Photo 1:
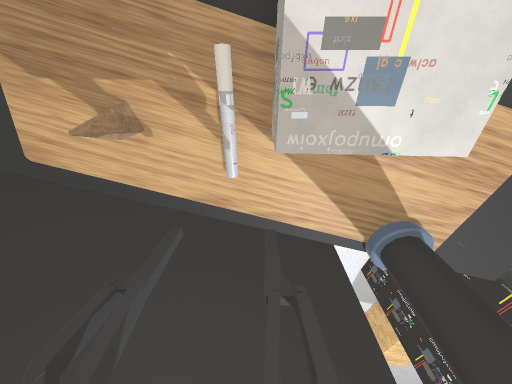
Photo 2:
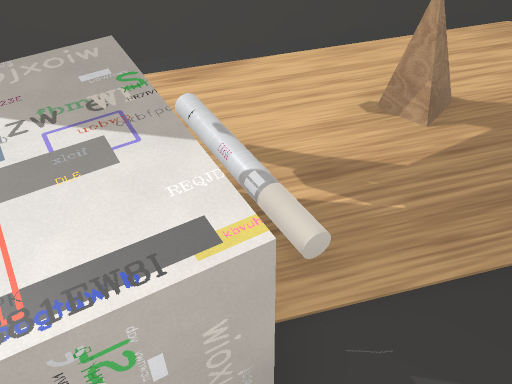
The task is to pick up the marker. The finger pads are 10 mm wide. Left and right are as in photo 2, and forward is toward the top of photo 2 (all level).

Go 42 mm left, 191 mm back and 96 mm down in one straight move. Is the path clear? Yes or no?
No
